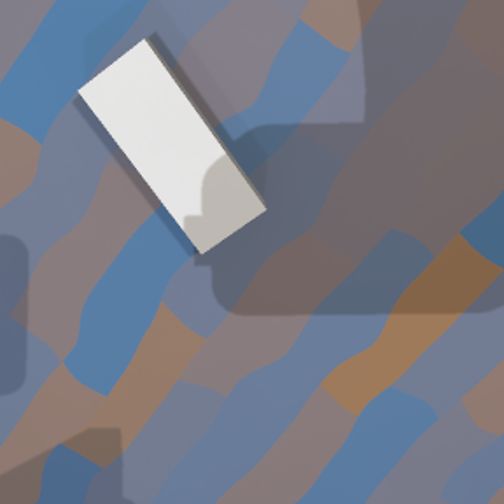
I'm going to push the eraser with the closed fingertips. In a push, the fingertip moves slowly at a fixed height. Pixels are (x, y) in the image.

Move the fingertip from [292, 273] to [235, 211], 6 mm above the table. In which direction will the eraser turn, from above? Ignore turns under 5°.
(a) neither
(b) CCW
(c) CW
a
